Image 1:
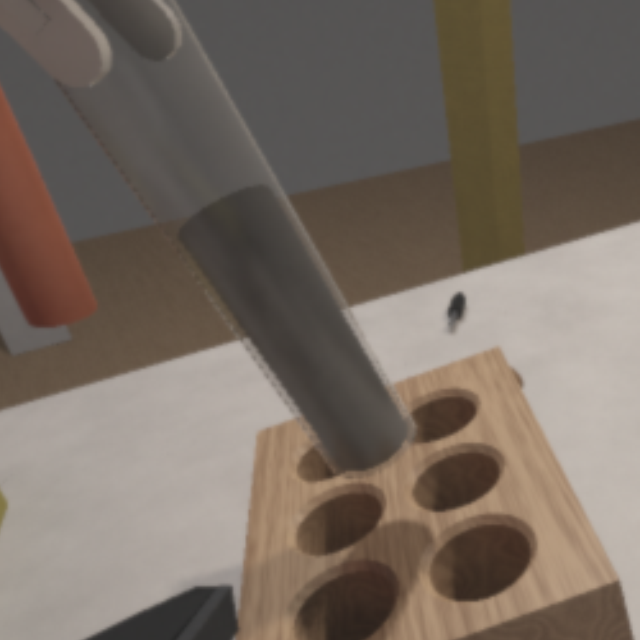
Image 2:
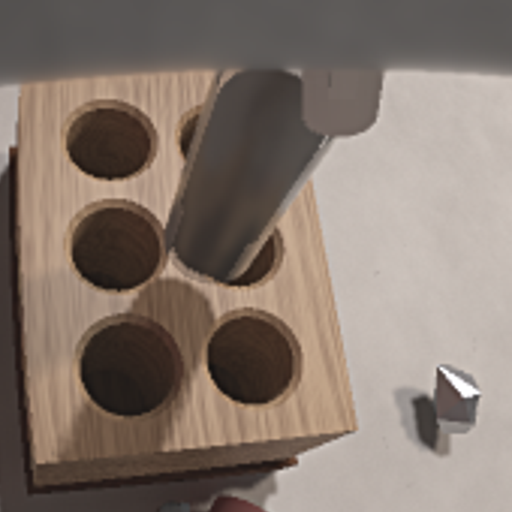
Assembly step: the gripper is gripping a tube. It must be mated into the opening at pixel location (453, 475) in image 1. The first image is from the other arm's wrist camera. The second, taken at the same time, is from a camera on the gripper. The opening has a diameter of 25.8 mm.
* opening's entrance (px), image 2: (235, 243)

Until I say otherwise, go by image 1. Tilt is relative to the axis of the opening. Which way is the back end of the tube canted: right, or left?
It's canted left.
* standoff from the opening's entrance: 23.1 mm

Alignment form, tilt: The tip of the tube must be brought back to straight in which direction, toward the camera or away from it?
The tip must be brought back 3° toward the camera.
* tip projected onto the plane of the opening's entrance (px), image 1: (406, 514)
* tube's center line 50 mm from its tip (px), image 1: (263, 272)
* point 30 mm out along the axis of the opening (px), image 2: (269, 194)
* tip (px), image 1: (374, 447)

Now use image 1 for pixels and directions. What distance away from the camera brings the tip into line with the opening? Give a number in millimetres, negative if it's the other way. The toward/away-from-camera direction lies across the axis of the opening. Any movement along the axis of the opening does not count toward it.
8.2
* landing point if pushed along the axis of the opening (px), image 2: (188, 275)
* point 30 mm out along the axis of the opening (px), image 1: (418, 386)
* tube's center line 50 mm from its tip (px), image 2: (254, 148)

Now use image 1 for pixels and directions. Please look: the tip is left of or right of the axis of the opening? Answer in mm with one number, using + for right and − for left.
-16.2

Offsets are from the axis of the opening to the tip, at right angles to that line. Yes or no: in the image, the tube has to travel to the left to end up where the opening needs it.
No
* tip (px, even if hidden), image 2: (209, 241)
